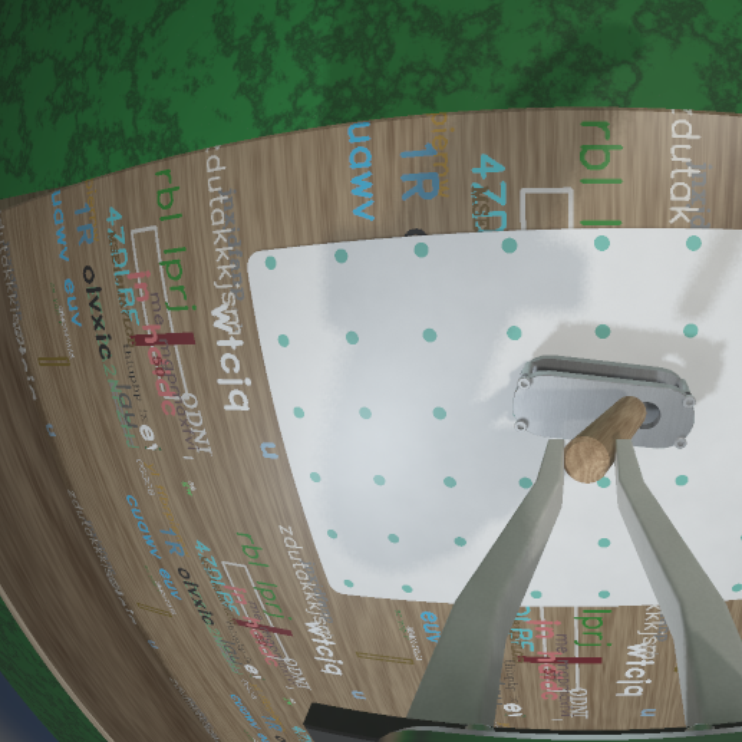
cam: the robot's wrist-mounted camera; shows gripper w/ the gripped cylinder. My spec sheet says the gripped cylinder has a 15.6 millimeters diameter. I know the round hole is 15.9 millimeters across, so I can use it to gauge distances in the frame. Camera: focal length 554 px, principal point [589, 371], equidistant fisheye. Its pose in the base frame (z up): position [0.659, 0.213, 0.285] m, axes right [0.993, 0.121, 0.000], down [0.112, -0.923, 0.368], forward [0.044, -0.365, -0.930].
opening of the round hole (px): [645, 415]
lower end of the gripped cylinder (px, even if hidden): [630, 411]
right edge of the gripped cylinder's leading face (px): [643, 409]
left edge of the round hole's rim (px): [630, 418]
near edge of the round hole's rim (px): [643, 402]
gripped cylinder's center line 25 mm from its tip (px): [620, 422]
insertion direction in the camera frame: [0.00, -0.37, 0.93]
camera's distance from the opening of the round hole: 28.6 cm
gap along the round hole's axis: 23.2 mm
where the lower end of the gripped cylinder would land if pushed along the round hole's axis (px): [627, 391]
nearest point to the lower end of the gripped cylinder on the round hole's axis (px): [649, 437]

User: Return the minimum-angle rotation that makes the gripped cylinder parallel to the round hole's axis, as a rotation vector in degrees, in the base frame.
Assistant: [13, 15, 0]

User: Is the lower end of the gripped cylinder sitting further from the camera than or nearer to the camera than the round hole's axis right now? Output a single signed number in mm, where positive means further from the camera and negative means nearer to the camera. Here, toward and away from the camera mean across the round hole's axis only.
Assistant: -15.2

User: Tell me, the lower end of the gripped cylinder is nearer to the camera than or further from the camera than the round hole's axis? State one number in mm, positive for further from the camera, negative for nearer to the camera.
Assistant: -15.2

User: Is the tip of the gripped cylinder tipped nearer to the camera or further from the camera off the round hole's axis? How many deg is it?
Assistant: further, 17.5°

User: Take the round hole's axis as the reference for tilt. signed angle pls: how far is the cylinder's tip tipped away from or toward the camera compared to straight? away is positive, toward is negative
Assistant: +17.5°

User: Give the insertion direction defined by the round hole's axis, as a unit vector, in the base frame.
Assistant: [0.00, 0.00, -1.00]

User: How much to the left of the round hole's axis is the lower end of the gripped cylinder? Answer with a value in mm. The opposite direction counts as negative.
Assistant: +7.0

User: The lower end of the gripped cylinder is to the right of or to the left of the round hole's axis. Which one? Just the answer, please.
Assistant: left

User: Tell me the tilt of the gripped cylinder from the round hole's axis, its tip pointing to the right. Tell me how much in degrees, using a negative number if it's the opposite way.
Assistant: +10.4

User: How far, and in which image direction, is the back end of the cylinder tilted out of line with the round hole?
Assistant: 10.4° to the left

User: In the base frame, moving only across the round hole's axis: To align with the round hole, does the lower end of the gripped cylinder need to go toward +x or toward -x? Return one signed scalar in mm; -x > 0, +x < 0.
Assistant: -11.4

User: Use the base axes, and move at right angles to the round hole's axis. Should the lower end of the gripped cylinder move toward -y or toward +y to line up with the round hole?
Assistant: -y
